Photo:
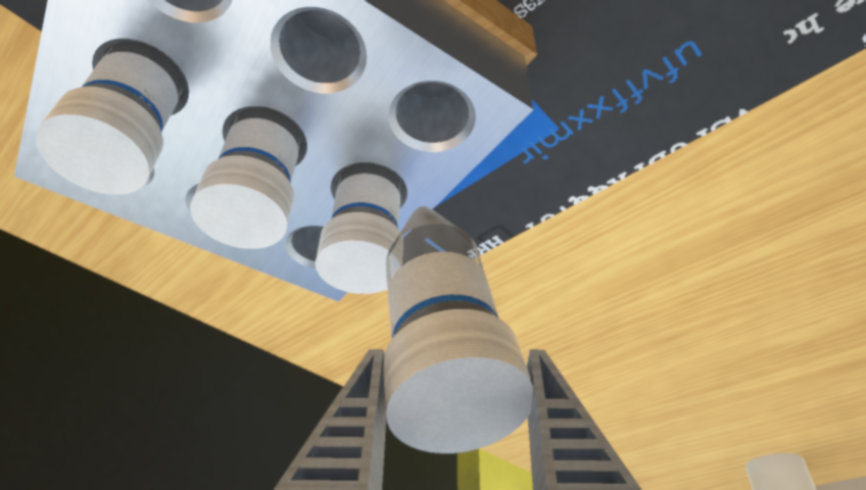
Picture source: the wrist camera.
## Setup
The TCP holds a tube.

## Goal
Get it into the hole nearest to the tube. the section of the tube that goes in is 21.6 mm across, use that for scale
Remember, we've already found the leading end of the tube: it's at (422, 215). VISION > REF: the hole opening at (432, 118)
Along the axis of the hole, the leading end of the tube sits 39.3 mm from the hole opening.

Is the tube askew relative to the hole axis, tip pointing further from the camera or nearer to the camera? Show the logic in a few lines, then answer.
If it were straight, the tube would be seen about 47° from end-on
It's seen about 35° from end-on
Its tail end leans 47 - 35 = 12° nearer to the camera, so its tip points further from the camera
Final answer: further

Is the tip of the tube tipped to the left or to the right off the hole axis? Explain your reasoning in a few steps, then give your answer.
Tip at (422, 215)
50 mm back along its center line: (452, 365)
If it were straight, that would be at (414, 398)
The difference has a component of 35.5 px to the right
At about 5.2 px/mm, that's 35.5 / 5.2 = 6.8 mm
Its tail end leans asin(6.8 / 50) = 8° that way, so its tip points to the left
Final answer: left

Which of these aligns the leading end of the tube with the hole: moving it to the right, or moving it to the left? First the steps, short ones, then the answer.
Tip at (422, 215), hole at (432, 118)
Gap along the axis ≈ 39.3 mm
Pushed straight in, it lands at (427, 120)
Its miss has a component of 4.8 px to the left
Scale that way ≈ 3.33 px/mm
Offset = 4.8 / 3.33 = 1.4 mm
Final answer: right

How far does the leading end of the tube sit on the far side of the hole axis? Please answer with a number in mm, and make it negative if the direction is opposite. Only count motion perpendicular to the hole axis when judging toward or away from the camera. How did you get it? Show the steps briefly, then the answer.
Tip at (422, 215), hole at (432, 118)
Gap along the axis ≈ 39.3 mm
Pushed straight in, it lands at (427, 120)
Its miss has a component of 2.2 px further from the camera
Scale that way ≈ 2.71 px/mm
Offset = 2.2 / 2.71 = 0.8 mm
Final answer: 0.8

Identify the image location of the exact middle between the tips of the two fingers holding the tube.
(456, 363)

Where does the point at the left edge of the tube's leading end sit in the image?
(412, 215)

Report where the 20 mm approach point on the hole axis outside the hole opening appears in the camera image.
(430, 162)

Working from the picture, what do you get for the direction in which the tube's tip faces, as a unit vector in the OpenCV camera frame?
[-0.12, -0.59, 0.80]
